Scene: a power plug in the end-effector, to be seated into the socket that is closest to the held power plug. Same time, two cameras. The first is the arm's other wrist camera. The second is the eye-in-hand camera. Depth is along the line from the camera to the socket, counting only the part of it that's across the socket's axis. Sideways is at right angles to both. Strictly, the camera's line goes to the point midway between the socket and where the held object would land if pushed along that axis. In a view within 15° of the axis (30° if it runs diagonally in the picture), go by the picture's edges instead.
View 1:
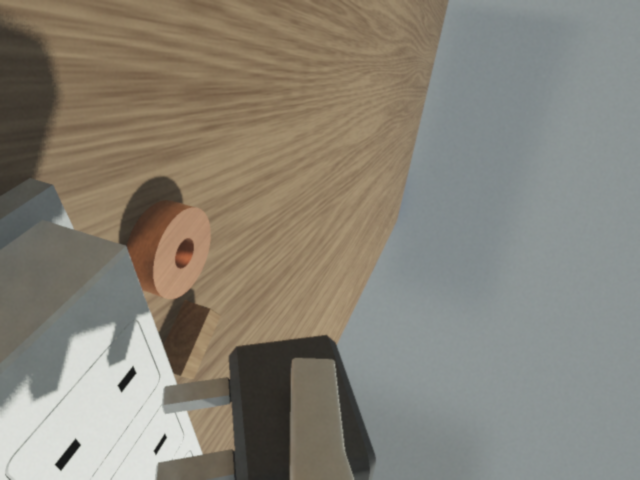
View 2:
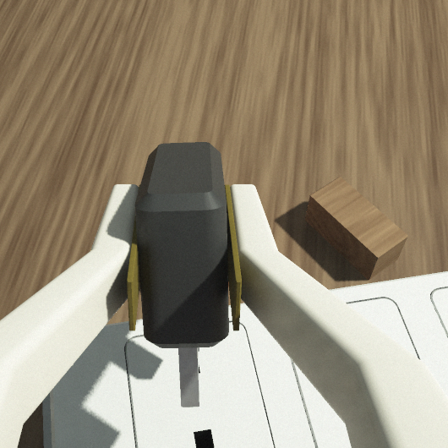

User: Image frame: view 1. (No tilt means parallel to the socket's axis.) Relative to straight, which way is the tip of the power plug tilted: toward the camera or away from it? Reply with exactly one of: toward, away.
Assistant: toward
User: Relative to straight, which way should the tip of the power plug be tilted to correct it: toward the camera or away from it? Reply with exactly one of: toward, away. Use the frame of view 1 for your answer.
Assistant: away
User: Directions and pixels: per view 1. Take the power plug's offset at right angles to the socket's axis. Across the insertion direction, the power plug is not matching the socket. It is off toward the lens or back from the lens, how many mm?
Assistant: Toward the lens, 1.1 mm.
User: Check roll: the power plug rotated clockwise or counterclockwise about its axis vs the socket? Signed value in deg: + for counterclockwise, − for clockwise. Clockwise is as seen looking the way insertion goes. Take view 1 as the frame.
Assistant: -10
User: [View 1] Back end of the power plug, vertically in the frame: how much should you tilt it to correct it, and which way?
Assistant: 30°, down
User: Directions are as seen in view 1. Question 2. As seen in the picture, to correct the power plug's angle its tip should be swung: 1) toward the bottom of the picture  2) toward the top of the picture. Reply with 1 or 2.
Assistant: 2
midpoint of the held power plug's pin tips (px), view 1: (159, 436)
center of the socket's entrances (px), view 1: (99, 414)
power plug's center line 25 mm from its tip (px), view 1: (257, 420)
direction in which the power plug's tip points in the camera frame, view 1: [-0.97, 0.07, -0.22]
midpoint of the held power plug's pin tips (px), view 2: (191, 371)
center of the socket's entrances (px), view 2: (197, 401)
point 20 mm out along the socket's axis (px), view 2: (196, 370)
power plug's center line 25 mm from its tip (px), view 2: (187, 276)
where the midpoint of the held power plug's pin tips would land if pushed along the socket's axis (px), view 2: (192, 400)
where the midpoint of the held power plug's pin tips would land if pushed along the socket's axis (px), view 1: (99, 410)
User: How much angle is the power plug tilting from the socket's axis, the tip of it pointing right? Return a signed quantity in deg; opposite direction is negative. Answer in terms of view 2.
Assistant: +1
